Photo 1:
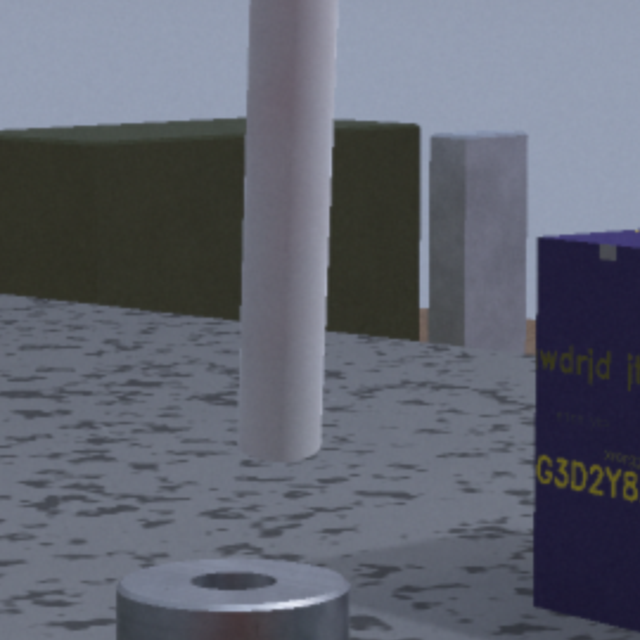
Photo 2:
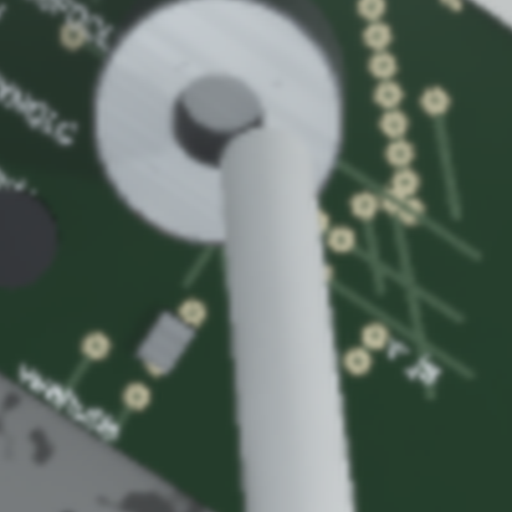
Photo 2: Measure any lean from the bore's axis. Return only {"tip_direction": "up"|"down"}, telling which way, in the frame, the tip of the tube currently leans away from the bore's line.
{"tip_direction": "up"}
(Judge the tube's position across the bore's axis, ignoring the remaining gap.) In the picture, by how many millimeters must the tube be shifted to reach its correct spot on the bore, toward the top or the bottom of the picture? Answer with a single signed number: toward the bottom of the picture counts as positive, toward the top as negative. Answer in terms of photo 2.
-1 mm
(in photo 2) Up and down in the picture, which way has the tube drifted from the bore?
Down
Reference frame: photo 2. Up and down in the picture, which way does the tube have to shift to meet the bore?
Up
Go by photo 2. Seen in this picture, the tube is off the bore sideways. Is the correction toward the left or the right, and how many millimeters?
Toward the left, 4 mm
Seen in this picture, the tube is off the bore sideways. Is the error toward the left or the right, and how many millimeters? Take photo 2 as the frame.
Toward the right, 4 mm
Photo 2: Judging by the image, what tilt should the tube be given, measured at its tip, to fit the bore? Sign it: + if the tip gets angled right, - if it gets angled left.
4°
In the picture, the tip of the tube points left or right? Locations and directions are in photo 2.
left
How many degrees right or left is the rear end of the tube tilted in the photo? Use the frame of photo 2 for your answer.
4° right.
